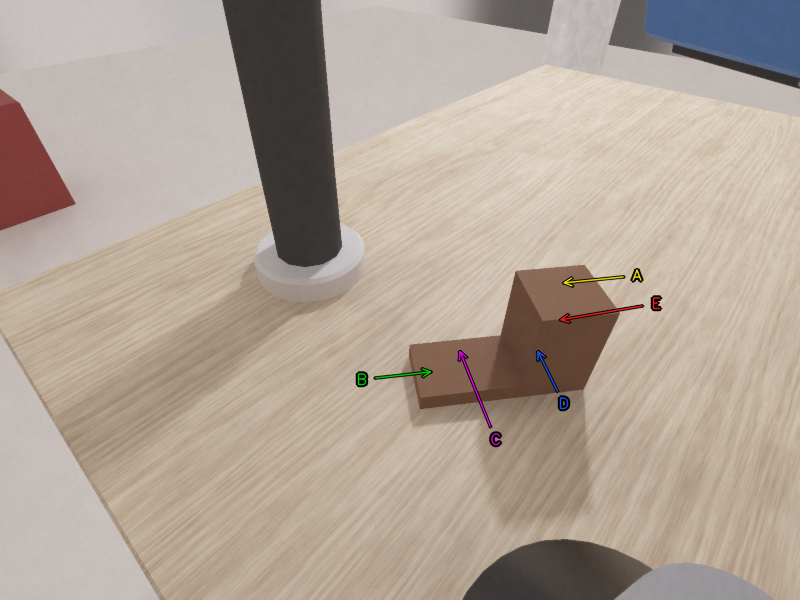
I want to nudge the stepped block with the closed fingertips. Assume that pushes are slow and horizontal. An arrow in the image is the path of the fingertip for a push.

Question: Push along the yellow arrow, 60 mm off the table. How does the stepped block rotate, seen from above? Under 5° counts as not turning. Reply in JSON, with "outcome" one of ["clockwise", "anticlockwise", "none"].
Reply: {"outcome": "anticlockwise"}
